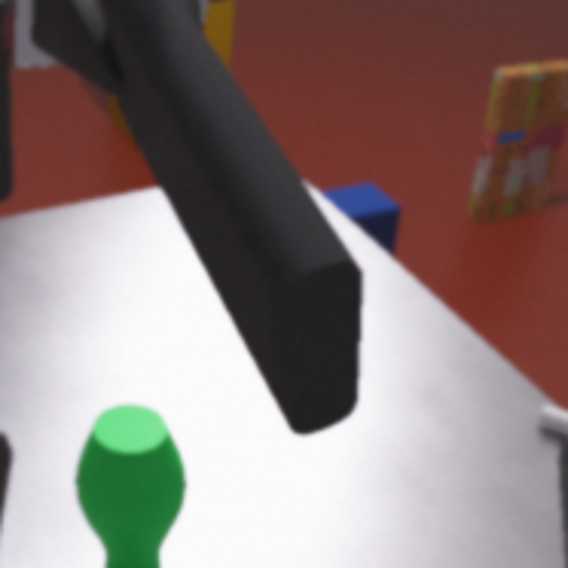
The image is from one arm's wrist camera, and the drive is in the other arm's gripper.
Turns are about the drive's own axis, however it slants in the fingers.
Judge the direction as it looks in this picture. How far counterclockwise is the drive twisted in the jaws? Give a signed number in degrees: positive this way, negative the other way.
11.8
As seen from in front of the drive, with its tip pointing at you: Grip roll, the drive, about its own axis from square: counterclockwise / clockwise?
Counterclockwise
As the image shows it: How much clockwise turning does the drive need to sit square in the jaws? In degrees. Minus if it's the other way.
11.8
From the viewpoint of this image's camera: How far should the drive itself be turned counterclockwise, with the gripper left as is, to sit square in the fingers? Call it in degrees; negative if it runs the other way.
-11.8
